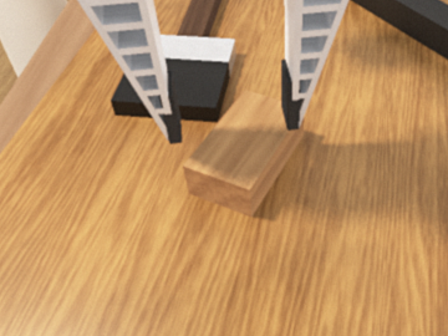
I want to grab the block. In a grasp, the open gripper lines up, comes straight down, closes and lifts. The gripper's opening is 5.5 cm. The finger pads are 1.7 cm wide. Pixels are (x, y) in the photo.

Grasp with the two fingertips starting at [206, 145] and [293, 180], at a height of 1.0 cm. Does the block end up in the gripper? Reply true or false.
true
